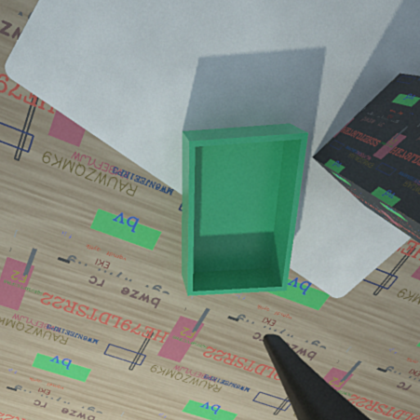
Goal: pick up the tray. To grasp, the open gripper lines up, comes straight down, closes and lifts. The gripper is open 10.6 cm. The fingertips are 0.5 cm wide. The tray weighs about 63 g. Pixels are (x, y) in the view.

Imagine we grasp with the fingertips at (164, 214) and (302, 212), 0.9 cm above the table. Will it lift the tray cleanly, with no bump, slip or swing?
Yes.
